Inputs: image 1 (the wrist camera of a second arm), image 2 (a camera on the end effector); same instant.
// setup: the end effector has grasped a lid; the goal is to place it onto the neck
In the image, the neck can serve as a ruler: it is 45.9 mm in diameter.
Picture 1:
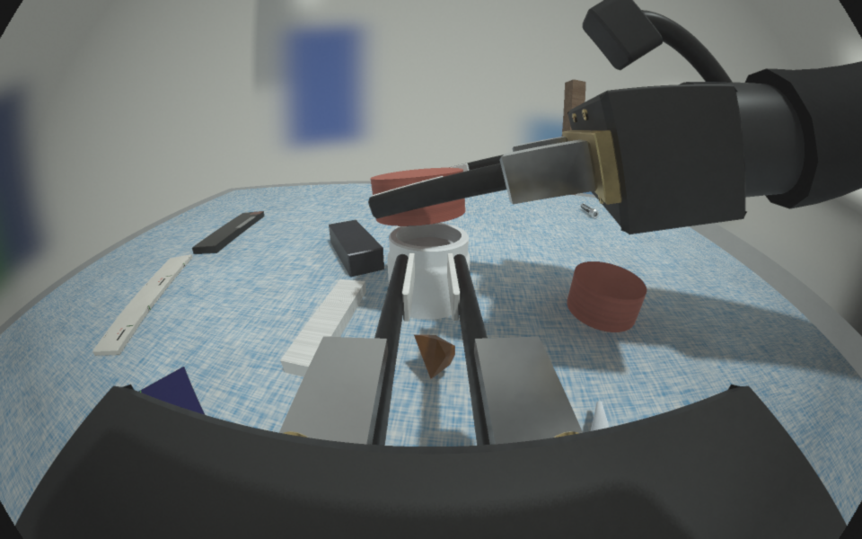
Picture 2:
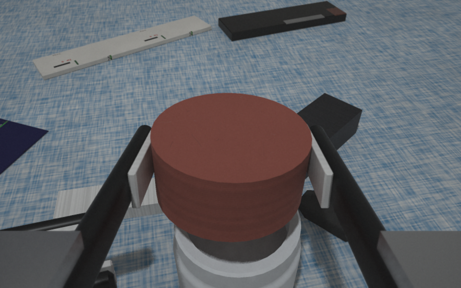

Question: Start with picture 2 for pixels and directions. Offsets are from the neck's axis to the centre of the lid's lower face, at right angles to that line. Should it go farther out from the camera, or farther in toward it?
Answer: Farther in toward the camera, 3.9 mm.

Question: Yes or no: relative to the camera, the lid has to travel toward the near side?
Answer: Yes

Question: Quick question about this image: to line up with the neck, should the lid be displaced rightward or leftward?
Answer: It should be displaced rightward.

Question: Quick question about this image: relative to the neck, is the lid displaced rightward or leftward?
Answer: It's displaced leftward.

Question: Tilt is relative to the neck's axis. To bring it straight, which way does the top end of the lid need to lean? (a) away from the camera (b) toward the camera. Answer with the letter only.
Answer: b

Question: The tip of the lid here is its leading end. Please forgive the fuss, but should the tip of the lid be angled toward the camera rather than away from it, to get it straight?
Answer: No

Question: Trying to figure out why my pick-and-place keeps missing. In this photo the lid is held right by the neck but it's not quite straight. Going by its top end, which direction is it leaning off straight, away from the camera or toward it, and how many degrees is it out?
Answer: Away from the camera, 6°

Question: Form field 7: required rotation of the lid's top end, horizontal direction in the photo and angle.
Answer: Left, 2°

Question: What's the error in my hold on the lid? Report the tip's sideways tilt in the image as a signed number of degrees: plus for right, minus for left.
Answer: -2°
